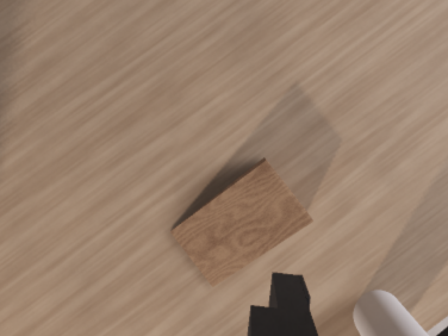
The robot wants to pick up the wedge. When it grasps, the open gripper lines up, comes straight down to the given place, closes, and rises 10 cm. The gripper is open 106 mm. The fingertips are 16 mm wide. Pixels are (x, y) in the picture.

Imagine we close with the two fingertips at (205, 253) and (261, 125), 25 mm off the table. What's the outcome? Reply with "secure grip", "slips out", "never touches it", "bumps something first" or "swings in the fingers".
slips out
